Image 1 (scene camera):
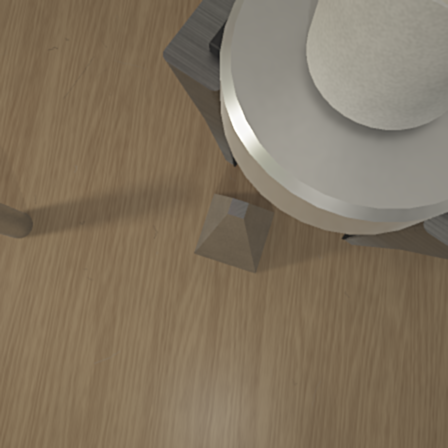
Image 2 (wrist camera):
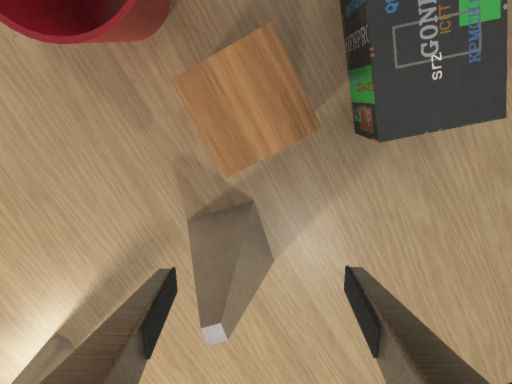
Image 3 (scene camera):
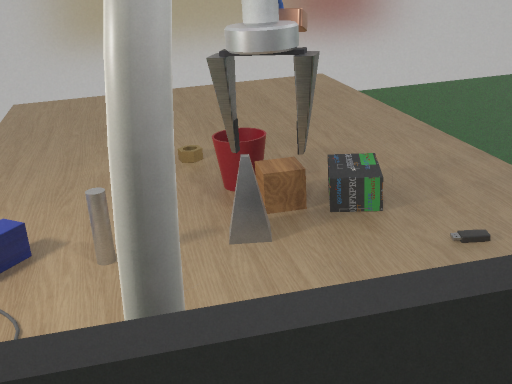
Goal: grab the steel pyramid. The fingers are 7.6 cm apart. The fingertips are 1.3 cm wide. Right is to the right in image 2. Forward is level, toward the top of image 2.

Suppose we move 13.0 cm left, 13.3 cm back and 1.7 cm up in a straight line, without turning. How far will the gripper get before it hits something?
All the way
